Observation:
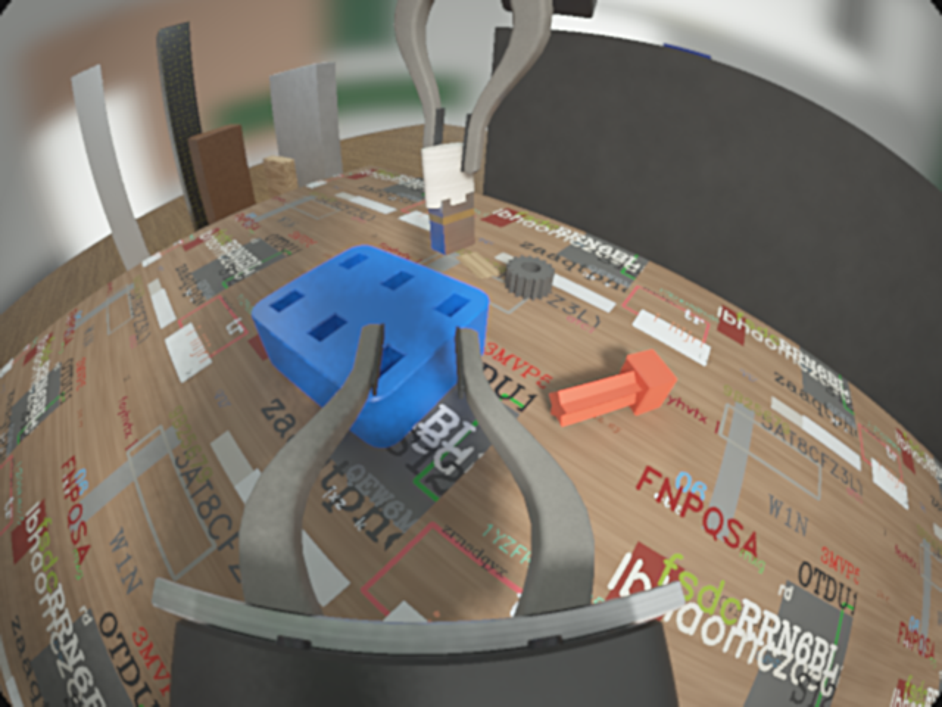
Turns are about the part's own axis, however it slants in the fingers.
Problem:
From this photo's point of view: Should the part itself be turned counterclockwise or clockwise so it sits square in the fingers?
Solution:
Counterclockwise
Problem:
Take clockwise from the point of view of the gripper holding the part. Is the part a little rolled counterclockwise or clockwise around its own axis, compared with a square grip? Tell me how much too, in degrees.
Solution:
18° clockwise
